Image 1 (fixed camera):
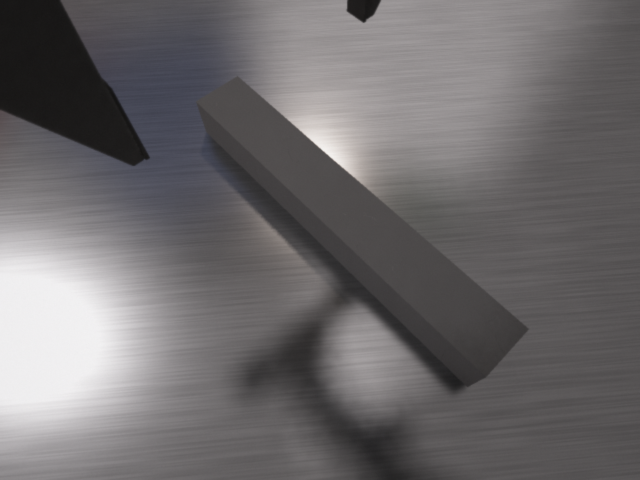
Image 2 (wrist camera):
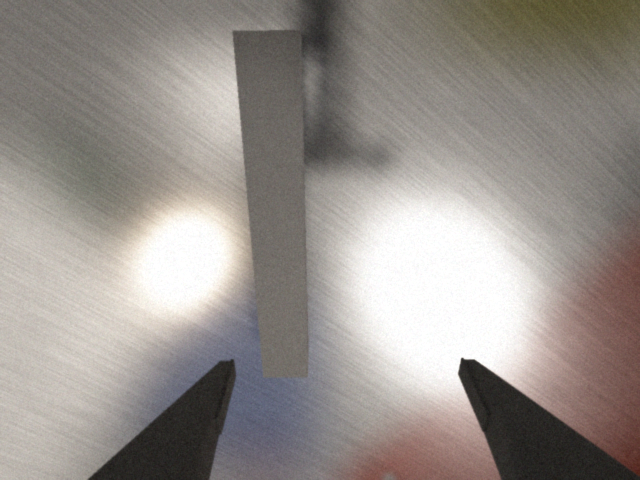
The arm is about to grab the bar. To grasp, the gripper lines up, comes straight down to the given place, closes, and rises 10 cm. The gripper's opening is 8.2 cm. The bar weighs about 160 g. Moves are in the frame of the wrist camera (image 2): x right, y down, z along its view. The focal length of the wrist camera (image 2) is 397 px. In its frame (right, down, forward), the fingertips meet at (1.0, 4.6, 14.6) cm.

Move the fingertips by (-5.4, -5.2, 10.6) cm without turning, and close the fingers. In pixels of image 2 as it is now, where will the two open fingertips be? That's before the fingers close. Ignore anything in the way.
(185, 232) and (314, 231)

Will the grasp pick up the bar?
Yes

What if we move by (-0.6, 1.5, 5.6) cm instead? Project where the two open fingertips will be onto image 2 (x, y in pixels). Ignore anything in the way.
(247, 361) and (408, 359)

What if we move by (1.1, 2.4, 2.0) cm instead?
(272, 408) and (468, 406)

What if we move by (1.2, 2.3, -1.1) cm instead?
(264, 446) and (506, 444)

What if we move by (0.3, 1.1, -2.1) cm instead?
(231, 423) and (491, 421)

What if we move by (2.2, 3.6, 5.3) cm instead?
(301, 405) and (465, 404)

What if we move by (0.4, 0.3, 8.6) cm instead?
(273, 324) and (413, 323)

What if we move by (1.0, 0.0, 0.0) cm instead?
(262, 367) and (485, 365)

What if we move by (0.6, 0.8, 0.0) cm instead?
(252, 389) and (475, 387)
